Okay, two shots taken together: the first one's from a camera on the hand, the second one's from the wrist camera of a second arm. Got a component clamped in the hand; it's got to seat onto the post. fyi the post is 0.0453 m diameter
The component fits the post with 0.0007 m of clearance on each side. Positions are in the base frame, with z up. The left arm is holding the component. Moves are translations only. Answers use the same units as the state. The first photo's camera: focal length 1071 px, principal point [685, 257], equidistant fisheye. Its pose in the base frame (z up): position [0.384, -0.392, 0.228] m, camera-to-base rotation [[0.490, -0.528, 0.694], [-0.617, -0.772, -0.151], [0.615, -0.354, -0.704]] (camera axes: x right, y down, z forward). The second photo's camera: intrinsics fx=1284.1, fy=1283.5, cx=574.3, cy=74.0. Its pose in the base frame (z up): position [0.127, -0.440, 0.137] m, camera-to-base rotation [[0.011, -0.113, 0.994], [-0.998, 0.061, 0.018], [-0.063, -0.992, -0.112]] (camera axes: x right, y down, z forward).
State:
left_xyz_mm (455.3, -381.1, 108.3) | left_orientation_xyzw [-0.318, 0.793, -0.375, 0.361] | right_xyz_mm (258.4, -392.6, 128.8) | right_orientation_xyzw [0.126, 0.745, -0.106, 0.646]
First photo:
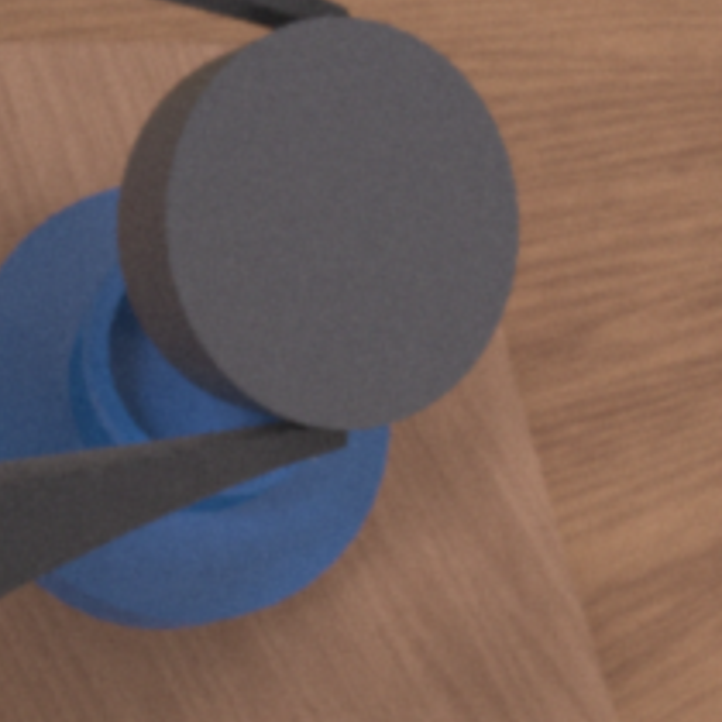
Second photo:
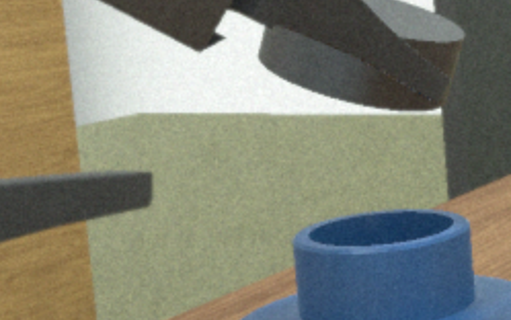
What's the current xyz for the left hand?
(455.3, -381.1, 108.3)
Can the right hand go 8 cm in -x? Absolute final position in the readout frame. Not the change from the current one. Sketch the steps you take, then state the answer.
Now at (258.4, -392.6, 128.8)
Move by (-80.0, 0.0, 0.0)
x: 258.4 - 80.0 = 178.4
y: -392.6 + 0.0 = -392.6
z: 128.8 + 0.0 = 128.8
Final answer: (178.4, -392.6, 128.8)
